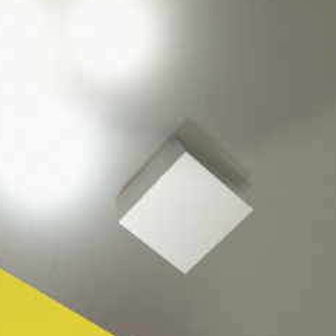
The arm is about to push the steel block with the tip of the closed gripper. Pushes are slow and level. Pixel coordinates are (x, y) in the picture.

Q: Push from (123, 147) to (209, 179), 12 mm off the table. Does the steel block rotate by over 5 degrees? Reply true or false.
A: true
